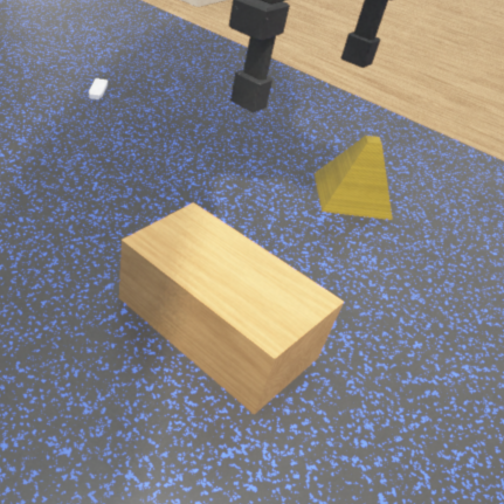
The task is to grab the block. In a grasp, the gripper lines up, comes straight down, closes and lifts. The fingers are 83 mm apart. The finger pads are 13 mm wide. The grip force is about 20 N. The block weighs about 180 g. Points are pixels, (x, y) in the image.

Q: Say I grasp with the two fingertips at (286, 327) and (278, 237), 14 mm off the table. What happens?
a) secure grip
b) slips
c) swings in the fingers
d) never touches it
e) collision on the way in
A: e
